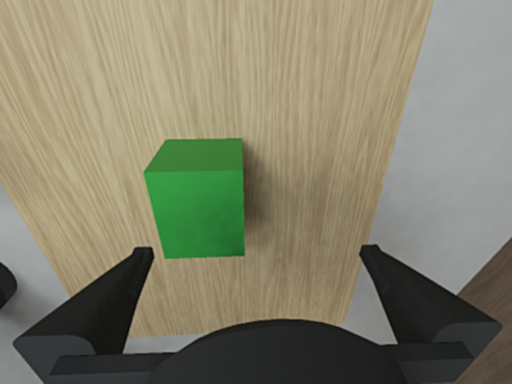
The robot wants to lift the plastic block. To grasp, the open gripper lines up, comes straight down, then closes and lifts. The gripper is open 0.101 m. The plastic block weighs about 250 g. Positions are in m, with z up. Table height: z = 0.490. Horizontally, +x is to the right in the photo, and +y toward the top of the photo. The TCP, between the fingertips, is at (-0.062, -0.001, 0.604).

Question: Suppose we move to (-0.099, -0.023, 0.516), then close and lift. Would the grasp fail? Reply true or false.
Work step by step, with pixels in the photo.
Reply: Open fingertips: (144, 194) and (269, 194)
Their height above the table: 0.026 m
Way in: clear.
The fingers overlap it by 0.034 m from their tips.
Width at the pads: 0.061 m
Once gripped, the pads press on it head-on.
Weight: about 250 g
Center of mass: (204, 196), 0.001 m horizontally from the middle of where it's gripped
The pads can hold that.
Answer: false
